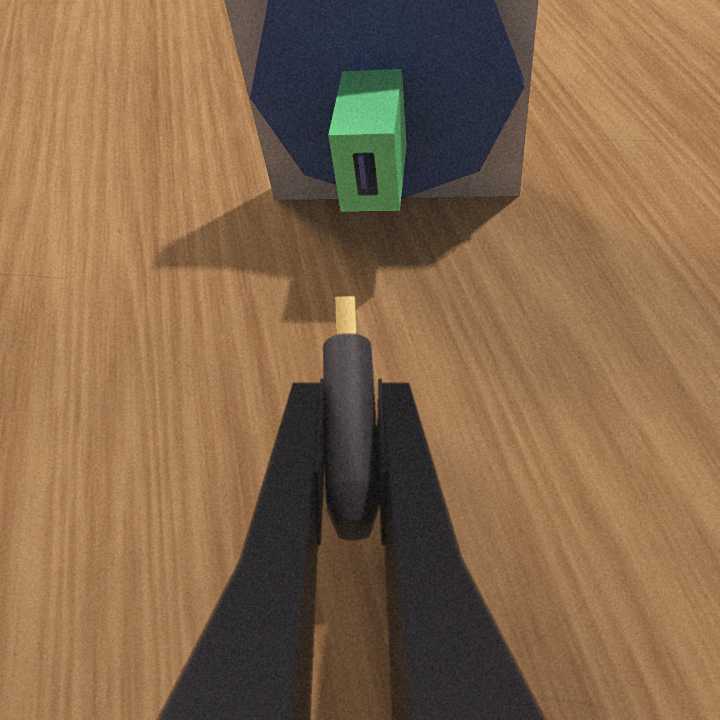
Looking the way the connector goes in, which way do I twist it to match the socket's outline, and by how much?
Counterclockwise, 6.8°
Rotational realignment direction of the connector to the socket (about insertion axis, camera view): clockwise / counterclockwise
counterclockwise
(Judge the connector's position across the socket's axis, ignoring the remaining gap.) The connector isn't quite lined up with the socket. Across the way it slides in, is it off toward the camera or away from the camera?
away
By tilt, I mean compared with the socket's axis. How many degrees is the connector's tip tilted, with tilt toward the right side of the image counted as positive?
-8.9°
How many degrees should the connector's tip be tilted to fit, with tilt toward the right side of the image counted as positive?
8.9°
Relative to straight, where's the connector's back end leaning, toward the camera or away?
It's leaning away from the camera.
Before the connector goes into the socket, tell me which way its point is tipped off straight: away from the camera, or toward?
Toward
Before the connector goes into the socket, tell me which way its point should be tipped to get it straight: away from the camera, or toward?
Away
